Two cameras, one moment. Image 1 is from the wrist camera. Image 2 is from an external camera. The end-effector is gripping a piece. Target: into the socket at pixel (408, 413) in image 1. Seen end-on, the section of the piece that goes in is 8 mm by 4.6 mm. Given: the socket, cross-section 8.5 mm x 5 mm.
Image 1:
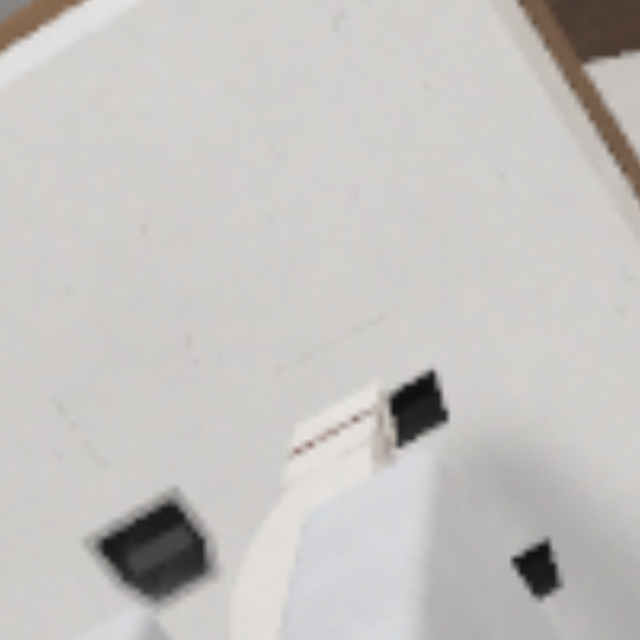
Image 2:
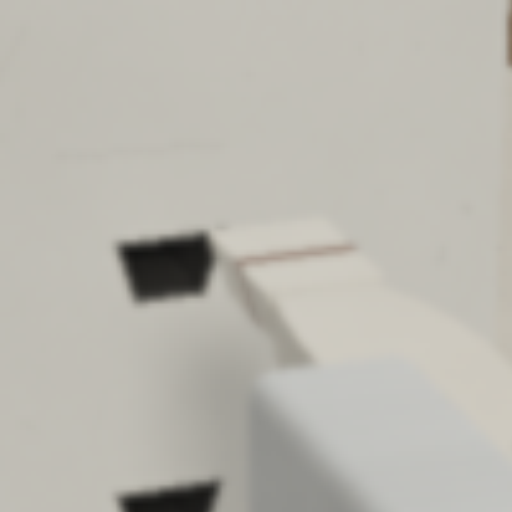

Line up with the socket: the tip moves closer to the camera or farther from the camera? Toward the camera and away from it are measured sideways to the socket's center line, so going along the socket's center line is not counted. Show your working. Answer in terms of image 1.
Image 1: tip at (354,424), socket at (408,413)
Image 2: tip at (264,256), socket at (170,267)
Let g be the gap along the axis, d the offset away from image 1's camera, and s the offset to the right in image 1
s ≈ -4.4 mm
In image 1 it looks 1.1 mm out along the axis: 0.41 g + 0.91 d + 0.02 s = 1.1
In image 2 it looks 5.1 mm across the axis (right is positive): -0.96 d + 0.28 s = 5.1
Solving: g = 17.5 mm, d = -6.6 mm
Answer: farther

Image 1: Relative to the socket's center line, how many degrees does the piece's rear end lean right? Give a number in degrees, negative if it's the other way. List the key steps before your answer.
Tip at (354,424)
10 mm back along its center line: (344,477)
If it were straight, that would be at (349,479)
The difference has a component of 4.7 px left
At about 13.27 px/mm, that's 4.7 / 13.27 = 0.4 mm
Its rear end leans asin(0.4 / 10) = 2° that way, so its tip points right
Answer: -2
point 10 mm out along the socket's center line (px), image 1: (406,461)
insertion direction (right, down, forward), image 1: [-0.02, -0.39, 0.92]
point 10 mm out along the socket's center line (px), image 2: (219,322)
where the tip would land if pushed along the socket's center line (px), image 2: (174,161)
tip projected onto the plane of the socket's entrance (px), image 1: (362,340)

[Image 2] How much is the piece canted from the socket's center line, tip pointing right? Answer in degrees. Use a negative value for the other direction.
1
